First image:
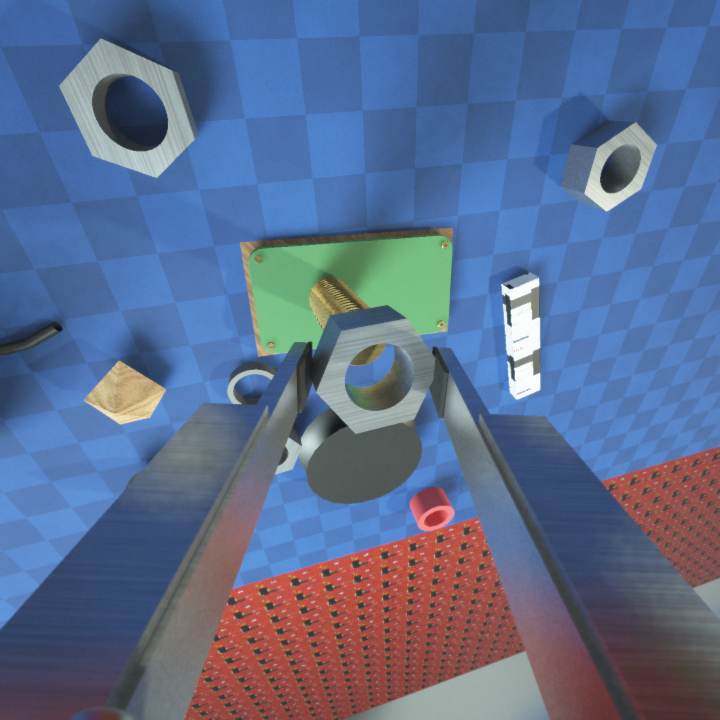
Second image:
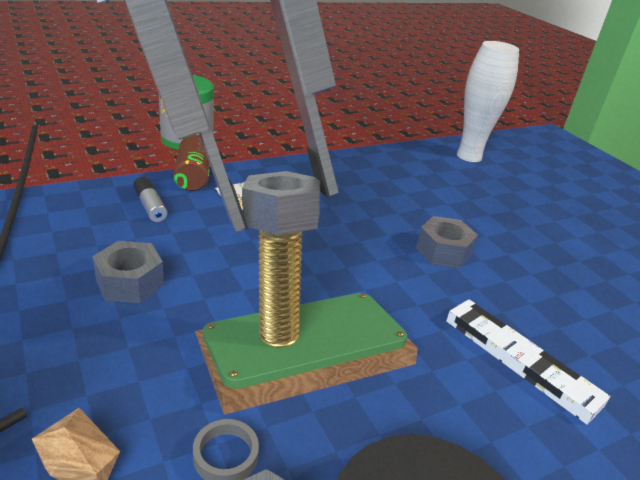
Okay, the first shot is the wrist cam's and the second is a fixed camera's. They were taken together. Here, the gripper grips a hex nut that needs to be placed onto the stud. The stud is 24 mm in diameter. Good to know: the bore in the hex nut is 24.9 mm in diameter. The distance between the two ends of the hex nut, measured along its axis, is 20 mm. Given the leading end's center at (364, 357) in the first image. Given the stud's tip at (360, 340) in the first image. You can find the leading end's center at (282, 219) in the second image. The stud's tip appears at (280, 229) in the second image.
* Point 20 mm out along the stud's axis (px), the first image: (374, 359)
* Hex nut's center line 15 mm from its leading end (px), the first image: (375, 372)
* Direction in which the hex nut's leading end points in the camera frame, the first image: [-0.27, -0.34, 0.90]
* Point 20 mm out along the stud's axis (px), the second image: (280, 195)
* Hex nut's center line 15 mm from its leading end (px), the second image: (282, 192)
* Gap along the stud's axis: 7.7 mm
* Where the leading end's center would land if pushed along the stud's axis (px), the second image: (282, 233)
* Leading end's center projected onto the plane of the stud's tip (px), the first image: (359, 350)
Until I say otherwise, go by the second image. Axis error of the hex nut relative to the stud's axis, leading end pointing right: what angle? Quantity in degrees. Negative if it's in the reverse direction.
+1
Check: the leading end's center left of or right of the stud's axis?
Right
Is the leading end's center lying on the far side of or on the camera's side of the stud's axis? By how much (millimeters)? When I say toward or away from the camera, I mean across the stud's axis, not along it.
4.2 mm to the camera's side
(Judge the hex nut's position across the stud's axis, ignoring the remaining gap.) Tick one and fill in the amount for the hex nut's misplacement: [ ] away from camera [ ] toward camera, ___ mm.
Toward camera, 4.2 mm
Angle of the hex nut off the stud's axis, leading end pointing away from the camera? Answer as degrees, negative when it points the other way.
-3
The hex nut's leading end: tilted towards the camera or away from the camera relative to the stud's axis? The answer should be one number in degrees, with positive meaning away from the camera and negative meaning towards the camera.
-3
